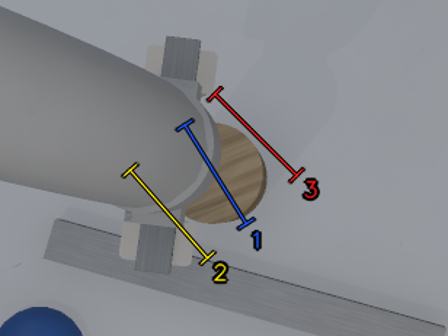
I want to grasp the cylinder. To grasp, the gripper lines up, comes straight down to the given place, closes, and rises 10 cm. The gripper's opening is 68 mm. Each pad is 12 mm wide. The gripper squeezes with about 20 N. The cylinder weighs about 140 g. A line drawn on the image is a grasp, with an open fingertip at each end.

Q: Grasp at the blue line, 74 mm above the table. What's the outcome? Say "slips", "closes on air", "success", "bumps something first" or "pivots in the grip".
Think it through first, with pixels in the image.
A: Open fingertips: (184, 125) and (246, 223)
Way in: clear.
The fingers overlap it by 14 mm from their tips.
Width at the pads: 57 mm
Once gripped, the pads press on it head-on.
Weight: about 140 g
Center of mass: (218, 175), 1 mm horizontally from the middle of where it's gripped
The pads can hold that.
Answer: success
